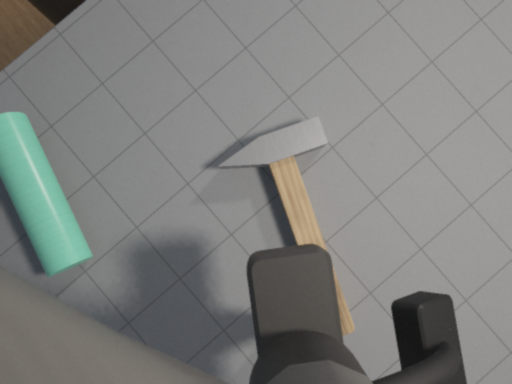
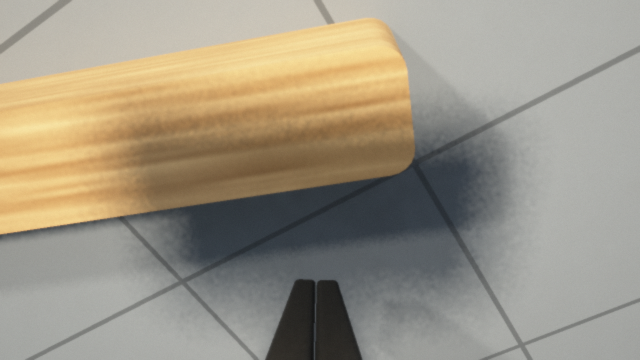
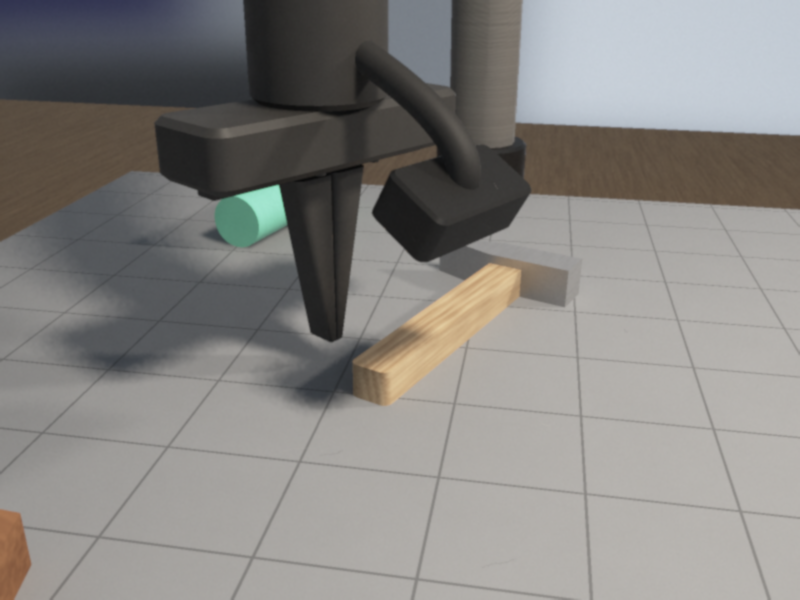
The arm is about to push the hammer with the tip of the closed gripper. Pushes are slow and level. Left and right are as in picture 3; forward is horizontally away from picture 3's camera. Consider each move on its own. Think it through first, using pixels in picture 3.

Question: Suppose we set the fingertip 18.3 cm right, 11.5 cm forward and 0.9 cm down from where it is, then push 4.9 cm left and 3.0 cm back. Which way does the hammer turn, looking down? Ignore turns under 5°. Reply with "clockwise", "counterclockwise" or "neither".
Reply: Center of mass: (510, 275)
Path: (621, 273) to (554, 291)
Looking along the push, its line passes 2.1 cm left of the center of mass.
Pushing on the left turns it clockwise.
Answer: clockwise

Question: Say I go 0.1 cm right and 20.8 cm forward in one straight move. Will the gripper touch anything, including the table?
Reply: Path of the gripper's tip: (326, 337) to (350, 213)
Height above the table: 1.4 cm to 1.4 cm
Nothing is in the way.
Answer: No

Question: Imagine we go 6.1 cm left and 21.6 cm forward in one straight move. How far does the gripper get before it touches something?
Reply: Path of the gripper's tip: (326, 337) to (269, 209)
Height above the table: 1.4 cm to 1.4 cm
After 17.7 cm, a finger hits the rod at (266, 222).
Answer: About 17.7 cm

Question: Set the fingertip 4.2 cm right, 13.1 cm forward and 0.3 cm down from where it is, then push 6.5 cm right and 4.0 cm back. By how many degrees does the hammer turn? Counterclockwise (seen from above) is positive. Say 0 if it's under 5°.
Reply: Center of mass: (510, 275)
Path: (406, 254) to (511, 277)
Looking along the push, its line passes 0.2 cm right of the center of mass.
That leaves almost no lever to turn it.
Answer: 0
